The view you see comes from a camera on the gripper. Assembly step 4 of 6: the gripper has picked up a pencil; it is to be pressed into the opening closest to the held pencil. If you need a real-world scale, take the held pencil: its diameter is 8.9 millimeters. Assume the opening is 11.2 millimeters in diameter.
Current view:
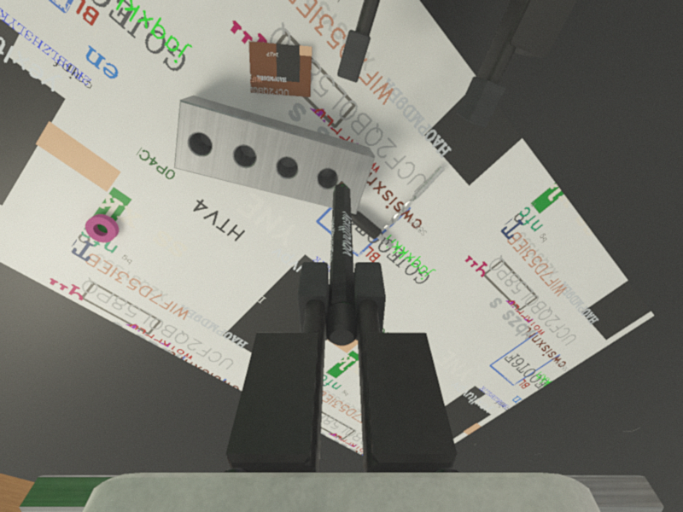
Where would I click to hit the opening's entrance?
(327, 178)
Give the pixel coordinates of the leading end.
(341, 181)
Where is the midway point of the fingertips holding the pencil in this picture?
(341, 284)
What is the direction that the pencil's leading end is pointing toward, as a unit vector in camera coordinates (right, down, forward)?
[0.00, -0.58, 0.81]
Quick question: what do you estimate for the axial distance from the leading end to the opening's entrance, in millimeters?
7.7 mm
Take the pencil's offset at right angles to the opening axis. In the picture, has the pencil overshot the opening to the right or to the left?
It has overshot to the right.
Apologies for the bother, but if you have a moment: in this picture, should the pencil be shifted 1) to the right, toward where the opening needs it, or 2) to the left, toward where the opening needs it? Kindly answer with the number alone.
2
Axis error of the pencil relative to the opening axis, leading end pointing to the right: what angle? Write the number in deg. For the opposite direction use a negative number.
6
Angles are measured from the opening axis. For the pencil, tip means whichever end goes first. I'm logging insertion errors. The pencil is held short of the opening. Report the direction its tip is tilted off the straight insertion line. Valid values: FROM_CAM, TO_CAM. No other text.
TO_CAM
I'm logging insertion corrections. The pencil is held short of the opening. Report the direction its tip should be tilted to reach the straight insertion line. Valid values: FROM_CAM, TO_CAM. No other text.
FROM_CAM
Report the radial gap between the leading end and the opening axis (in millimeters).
6.9 mm
